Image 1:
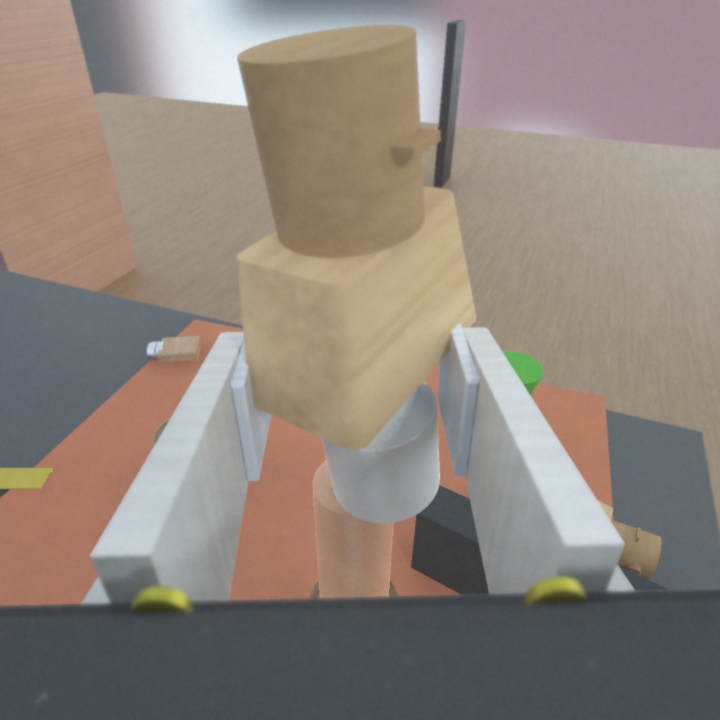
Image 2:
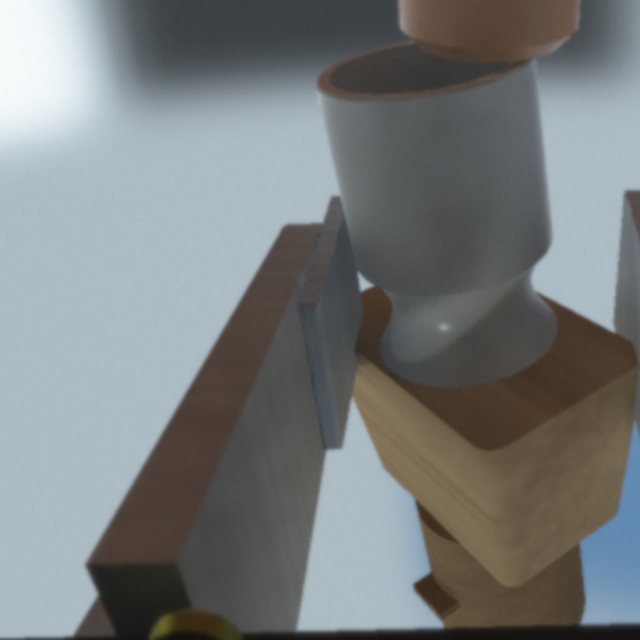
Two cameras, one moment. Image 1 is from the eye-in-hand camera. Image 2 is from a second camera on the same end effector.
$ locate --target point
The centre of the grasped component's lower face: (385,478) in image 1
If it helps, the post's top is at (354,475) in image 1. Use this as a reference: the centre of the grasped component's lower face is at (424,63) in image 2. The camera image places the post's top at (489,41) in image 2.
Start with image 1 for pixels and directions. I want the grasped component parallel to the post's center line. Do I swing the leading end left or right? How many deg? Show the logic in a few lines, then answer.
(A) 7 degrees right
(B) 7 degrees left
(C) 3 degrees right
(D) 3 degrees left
Leading end at (385,478)
50 mm back along its center line: (359,285)
If it were straight, that would be at (395,277)
The difference has a component of 36.3 px left
At about 5.92 px/mm, that's 36.3 / 5.92 = 6.1 mm
Its tail end leans asin(6.1 / 50) = 7° that way, so its leading end points right
=> B
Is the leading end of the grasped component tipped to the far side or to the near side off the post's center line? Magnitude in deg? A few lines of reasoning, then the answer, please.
If it were straight, the grasped component would be seen about 42° from end-on
It's seen about 40° from end-on
Its tail end leans 42 - 40 = 2° to the near side, so its leading end points to the far side
=> far side, 2 degrees
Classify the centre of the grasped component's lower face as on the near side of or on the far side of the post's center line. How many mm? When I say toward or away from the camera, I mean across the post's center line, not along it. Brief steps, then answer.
Image 1: leading end at (385,478), post at (354,475)
Image 2: leading end at (424,63), post at (489,41)
Let g be the gap along the axis, d the offset away from image 1's camera, and s the offset to the right in image 1
s ≈ 7.2 mm
In image 1 it looks -0.5 mm out along the axis: 0.67 g + 0.74 d - 0.03 s = -0.5
In image 2 it looks 2.3 mm out along the axis: 0.96 g - 0.27 d + 0.02 s = 2.3
Solving: g = 1.7 mm, d = -1.9 mm
=> near side, 1.9 mm
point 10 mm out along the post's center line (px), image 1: (354,444)
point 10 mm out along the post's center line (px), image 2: (489,127)
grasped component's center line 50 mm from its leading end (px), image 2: (483,423)
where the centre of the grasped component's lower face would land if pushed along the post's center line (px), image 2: (424,47)
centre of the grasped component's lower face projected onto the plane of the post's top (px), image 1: (385,483)
